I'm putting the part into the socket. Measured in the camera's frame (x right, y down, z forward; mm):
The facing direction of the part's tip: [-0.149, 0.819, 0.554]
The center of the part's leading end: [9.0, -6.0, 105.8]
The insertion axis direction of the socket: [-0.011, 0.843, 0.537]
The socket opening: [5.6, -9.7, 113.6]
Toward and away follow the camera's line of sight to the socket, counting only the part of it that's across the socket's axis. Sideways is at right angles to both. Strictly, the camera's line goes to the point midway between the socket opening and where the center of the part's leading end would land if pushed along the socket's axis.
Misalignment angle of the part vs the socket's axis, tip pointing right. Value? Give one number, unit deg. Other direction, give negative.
-8
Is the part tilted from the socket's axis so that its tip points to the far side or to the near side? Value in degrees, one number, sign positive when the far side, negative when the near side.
1
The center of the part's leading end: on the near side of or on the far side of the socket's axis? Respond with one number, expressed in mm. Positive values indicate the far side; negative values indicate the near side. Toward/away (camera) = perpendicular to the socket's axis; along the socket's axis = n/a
-8
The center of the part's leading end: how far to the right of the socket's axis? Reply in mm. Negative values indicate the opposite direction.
4
